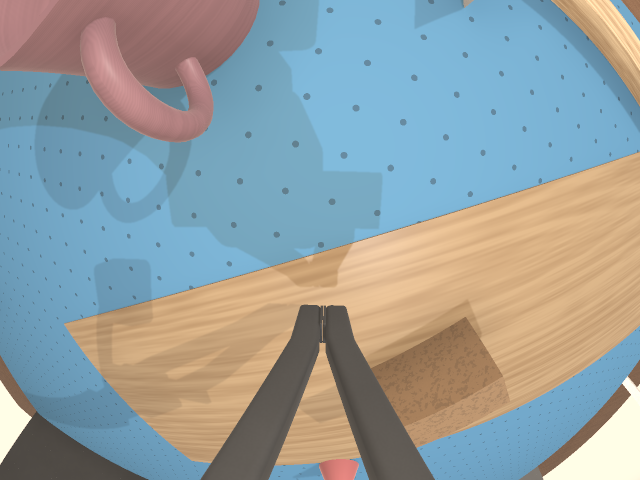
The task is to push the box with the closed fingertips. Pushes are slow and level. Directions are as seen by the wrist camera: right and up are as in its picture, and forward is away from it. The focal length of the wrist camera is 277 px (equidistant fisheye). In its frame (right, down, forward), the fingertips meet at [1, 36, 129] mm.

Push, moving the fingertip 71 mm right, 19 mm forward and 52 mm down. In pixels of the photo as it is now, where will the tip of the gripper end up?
[435, 380]

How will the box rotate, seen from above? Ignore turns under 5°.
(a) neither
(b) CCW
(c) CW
c

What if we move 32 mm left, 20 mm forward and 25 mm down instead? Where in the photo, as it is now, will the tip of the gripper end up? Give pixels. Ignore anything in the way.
[266, 346]

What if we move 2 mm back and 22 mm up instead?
[323, 269]

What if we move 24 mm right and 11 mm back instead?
[378, 319]
